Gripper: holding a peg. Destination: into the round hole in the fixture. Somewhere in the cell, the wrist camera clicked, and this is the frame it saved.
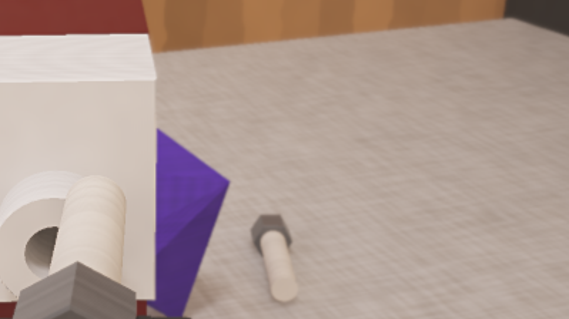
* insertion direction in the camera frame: [0.01, -0.38, 0.92]
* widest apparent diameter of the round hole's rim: 61 px
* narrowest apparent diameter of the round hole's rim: 55 px
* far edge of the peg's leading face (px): [94, 232]
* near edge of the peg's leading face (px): [96, 175]
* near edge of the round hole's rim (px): [55, 226]
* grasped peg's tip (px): [95, 204]

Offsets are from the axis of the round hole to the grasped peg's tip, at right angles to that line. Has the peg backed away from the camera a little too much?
No
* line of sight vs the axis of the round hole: 26°
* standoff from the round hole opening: 2 mm
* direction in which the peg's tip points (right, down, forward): [0.07, -0.34, 0.94]
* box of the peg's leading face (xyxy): [65, 175, 126, 232]

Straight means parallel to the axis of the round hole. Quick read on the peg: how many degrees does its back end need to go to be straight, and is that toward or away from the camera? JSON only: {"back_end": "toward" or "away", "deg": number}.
{"back_end": "away", "deg": 3}

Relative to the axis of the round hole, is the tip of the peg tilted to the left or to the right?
right

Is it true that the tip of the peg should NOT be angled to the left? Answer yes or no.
no

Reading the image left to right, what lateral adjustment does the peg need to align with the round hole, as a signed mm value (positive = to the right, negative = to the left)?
-8 mm

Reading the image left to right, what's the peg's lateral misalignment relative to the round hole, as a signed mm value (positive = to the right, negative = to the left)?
+8 mm
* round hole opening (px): [55, 254]
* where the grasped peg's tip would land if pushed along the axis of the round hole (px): [95, 200]
